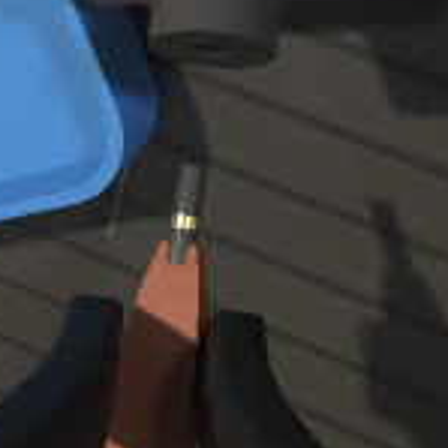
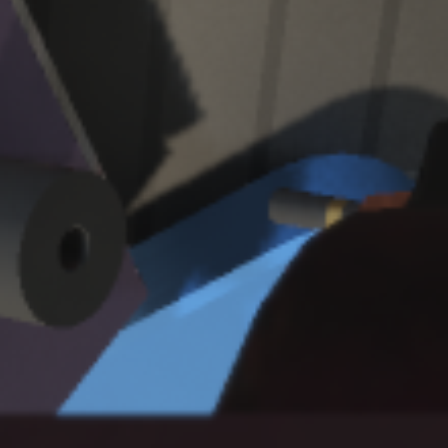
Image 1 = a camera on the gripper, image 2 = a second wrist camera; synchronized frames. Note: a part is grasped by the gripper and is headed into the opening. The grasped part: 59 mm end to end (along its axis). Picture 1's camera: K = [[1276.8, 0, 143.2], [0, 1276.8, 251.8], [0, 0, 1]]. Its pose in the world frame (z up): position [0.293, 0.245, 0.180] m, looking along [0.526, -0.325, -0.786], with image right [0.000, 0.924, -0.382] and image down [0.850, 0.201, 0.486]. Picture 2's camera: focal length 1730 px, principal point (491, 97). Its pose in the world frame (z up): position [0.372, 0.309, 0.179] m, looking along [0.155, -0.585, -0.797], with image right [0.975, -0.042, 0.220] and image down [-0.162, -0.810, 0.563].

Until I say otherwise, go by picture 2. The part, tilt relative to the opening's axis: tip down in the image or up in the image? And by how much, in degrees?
up, 0.8°
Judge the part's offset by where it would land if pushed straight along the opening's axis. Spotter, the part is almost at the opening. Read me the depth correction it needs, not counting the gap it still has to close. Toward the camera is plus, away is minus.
+17.9 mm
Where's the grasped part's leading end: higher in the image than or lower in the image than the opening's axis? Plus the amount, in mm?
higher, 8.2 mm
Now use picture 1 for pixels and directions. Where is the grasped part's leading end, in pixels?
(194, 166)
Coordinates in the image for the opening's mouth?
(212, 50)
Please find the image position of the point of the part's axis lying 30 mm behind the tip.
(160, 380)
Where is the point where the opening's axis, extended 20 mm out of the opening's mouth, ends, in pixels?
(195, 208)
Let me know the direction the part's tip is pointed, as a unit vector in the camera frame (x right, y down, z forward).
[0.16, -0.99, 0.04]
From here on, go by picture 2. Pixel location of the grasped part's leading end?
(275, 204)
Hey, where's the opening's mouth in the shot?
(74, 249)
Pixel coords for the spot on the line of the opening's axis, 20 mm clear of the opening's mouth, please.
(236, 280)
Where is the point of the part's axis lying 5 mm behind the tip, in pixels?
(316, 212)
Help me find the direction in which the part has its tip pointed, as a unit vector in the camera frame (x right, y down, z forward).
[-0.92, -0.14, 0.36]
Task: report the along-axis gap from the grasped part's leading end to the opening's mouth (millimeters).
11.1 mm
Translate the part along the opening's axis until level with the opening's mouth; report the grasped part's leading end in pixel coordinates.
(193, 190)
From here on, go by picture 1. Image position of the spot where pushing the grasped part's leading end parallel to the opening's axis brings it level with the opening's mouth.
(203, 89)
